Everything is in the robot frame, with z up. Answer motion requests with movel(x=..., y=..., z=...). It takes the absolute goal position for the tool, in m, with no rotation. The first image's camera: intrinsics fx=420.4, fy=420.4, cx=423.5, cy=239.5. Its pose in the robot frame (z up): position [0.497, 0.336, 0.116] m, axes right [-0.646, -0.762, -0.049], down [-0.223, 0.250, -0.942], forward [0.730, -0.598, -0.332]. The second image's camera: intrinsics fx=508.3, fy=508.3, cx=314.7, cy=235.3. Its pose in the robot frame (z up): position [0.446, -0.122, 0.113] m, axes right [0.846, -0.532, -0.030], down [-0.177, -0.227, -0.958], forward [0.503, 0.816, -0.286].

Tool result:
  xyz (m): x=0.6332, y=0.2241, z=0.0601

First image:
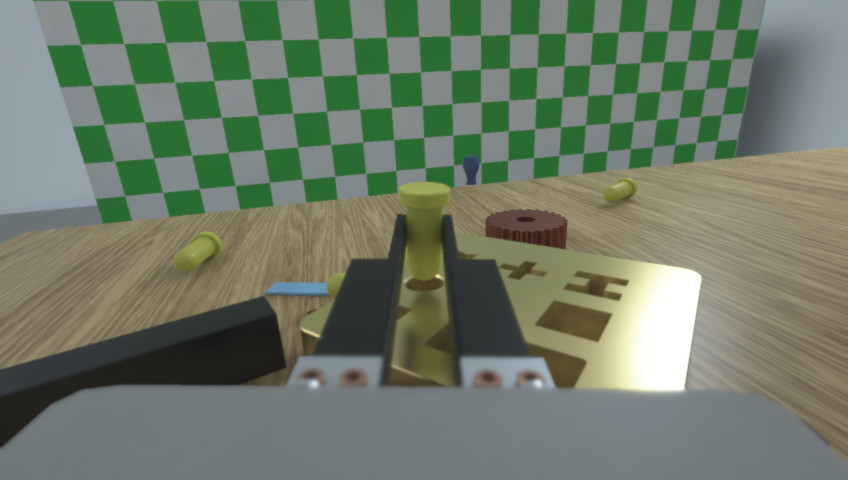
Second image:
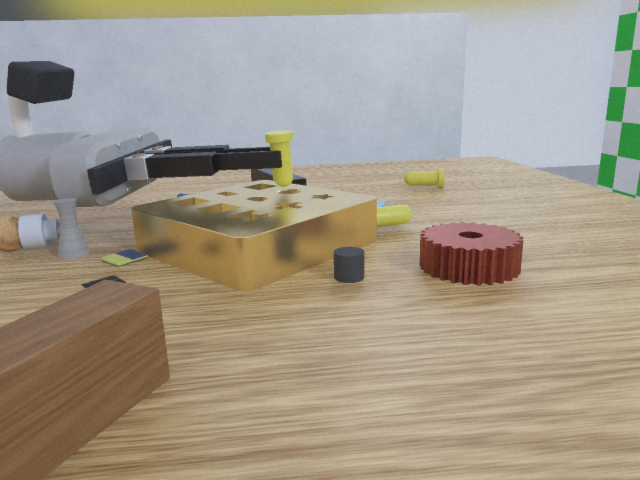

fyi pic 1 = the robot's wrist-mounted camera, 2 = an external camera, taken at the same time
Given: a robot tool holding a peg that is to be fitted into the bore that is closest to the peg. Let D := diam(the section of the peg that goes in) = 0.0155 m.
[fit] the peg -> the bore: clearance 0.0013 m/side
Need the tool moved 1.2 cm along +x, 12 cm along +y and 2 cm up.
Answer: movel(x=0.6452, y=0.3441, z=0.0801)
